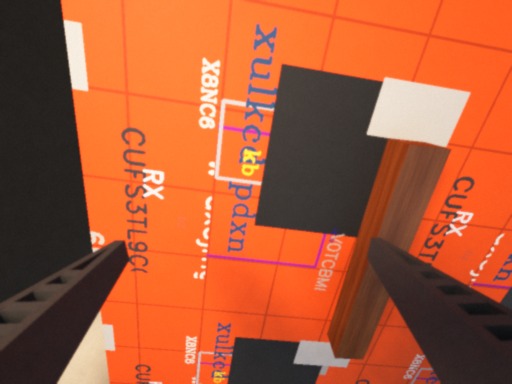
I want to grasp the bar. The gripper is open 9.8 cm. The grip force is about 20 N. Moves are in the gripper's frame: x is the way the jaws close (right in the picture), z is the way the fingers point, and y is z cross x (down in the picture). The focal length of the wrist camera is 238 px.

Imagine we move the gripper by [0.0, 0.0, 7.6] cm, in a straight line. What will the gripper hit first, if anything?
The table

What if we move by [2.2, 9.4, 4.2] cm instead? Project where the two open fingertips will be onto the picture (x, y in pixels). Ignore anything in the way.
[212, 323] and [347, 320]

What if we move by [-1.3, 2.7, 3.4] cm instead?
[142, 253] and [312, 251]

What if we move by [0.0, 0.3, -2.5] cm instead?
[90, 309] and [404, 304]

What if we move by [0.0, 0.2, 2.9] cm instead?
[154, 219] and [342, 218]
